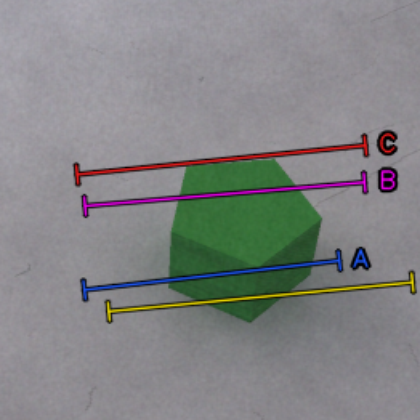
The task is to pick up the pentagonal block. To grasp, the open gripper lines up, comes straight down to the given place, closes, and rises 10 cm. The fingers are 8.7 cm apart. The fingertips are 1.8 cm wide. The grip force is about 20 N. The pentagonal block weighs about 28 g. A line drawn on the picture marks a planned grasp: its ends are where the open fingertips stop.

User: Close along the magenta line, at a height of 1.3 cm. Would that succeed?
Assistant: Yes.
